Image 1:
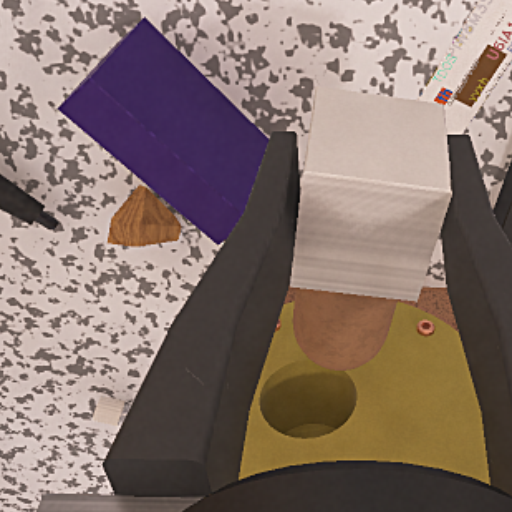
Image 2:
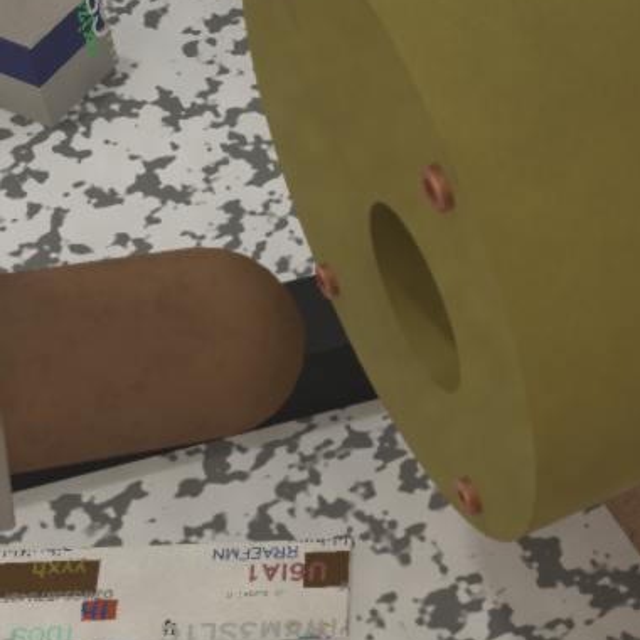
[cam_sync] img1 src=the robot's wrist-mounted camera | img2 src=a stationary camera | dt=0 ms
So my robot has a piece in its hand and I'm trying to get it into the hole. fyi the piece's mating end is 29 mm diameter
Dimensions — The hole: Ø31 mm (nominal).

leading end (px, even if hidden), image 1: (335, 347)
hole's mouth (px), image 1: (308, 396)
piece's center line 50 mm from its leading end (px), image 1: (358, 239)
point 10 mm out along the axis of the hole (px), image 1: (307, 375)
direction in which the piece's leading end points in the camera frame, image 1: [-0.15, 0.72, 0.67]
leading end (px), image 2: (299, 328)
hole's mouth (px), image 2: (414, 298)
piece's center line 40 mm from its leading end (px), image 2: (35, 370)
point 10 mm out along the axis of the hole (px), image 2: (354, 322)
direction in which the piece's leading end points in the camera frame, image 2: [0.92, -0.19, 0.34]
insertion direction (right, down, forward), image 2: [0.87, -0.40, 0.28]
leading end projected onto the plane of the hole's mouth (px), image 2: (393, 291)
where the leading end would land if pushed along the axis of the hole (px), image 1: (336, 382)
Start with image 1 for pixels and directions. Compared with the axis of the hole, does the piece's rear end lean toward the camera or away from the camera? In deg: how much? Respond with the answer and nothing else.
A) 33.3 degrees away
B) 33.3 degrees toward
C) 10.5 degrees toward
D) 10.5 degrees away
C
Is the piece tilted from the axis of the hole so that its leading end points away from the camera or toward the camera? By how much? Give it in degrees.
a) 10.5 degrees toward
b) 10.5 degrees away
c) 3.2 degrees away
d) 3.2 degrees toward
b
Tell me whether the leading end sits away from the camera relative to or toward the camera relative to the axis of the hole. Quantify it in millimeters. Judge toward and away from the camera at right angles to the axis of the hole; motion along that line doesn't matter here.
away, 5 mm
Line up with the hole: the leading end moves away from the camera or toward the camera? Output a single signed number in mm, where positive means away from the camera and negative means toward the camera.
-5
